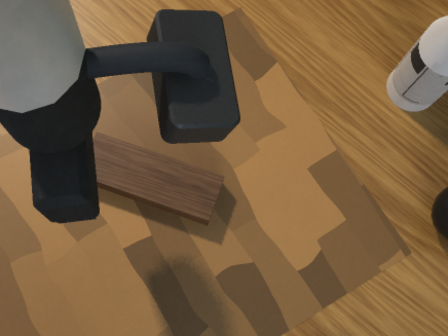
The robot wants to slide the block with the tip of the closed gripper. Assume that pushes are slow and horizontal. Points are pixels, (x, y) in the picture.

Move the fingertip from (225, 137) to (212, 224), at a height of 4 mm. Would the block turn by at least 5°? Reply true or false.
true
